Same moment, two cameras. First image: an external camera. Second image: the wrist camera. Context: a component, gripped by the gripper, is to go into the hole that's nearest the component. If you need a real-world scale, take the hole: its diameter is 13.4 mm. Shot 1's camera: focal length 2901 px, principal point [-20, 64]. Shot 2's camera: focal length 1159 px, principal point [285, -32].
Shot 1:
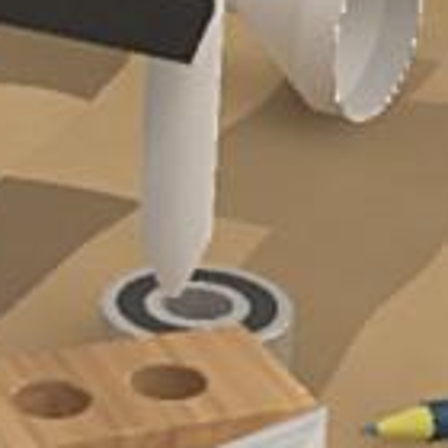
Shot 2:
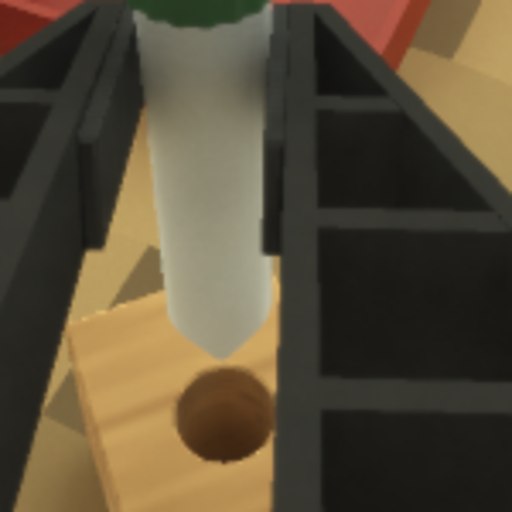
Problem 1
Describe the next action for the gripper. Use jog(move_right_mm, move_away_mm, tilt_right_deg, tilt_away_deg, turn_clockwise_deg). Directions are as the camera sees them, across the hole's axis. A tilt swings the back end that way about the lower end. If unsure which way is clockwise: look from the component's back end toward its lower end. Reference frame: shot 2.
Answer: jog(0.0, 0.0, 0, 0, 0)
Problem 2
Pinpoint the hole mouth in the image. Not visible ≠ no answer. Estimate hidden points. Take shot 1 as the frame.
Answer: [167, 380]
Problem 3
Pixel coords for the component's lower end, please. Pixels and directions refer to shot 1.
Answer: [171, 293]
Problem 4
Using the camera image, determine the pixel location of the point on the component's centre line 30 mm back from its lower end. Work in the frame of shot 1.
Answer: [179, 129]
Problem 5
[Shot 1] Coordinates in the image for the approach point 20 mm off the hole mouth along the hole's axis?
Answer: [172, 275]
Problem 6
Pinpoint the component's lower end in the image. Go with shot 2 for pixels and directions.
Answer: [221, 348]
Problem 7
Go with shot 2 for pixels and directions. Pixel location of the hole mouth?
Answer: [225, 413]
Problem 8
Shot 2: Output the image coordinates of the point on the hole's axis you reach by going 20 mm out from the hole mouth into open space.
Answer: [220, 334]
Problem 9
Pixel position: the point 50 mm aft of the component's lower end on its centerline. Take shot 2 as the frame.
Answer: [207, 77]
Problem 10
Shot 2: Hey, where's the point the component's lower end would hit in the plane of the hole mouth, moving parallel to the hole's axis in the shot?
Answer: [225, 413]
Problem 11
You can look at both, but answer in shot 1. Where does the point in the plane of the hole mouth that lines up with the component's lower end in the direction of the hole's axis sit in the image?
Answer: [167, 380]
